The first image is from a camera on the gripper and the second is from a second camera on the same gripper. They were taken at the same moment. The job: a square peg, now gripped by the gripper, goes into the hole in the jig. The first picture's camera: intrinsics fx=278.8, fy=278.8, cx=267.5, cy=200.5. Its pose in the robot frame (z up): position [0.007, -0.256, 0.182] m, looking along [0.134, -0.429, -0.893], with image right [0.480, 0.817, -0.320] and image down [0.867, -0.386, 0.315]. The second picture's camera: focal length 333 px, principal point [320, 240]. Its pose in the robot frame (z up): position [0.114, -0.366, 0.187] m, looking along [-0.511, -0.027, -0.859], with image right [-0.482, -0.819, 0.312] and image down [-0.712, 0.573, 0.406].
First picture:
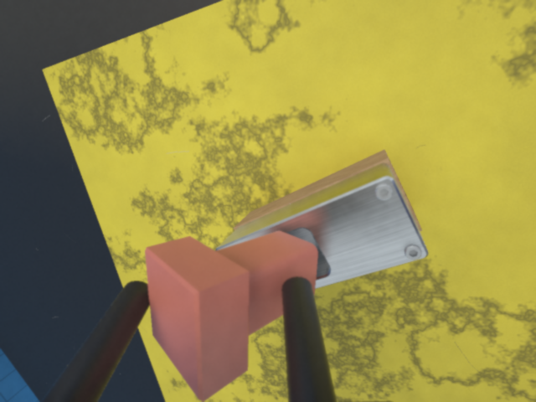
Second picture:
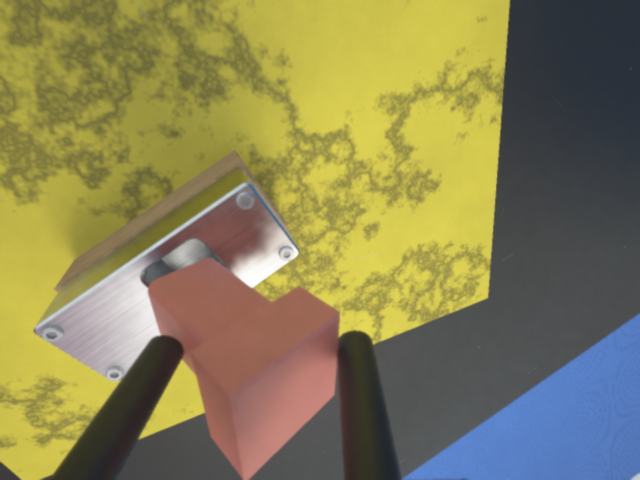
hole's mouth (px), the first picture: [295, 258]
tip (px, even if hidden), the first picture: [294, 262]
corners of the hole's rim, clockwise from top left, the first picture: [261, 244], [306, 226], [331, 273], [285, 287]
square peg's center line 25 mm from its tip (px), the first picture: [254, 280]
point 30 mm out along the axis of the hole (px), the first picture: [278, 295]
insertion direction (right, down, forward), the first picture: [0.32, -0.32, 0.89]
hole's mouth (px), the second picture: [190, 278]
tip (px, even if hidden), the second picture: [187, 295]
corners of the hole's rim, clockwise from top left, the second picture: [137, 276], [195, 236], [238, 281], [185, 317]
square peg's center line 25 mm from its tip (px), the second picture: [223, 328]
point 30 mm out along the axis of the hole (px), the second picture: [188, 324]
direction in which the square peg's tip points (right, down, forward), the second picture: [-0.73, -0.36, 0.58]
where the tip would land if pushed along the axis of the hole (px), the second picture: [188, 285]
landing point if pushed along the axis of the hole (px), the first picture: [298, 254]
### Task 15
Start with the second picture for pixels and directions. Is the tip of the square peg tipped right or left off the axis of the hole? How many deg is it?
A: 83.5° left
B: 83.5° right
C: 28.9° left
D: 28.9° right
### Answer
C
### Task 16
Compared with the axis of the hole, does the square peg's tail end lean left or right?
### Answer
right
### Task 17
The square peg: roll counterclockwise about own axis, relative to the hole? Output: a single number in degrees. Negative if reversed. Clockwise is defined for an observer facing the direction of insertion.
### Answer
-29.0
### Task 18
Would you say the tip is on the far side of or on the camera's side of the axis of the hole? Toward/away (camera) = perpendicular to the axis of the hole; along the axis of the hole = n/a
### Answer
far side
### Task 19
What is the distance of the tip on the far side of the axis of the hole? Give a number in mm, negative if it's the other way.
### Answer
+2.9
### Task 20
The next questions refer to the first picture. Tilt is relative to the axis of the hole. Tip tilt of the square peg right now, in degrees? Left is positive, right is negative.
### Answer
-28.5°
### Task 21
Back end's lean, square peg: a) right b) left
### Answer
b
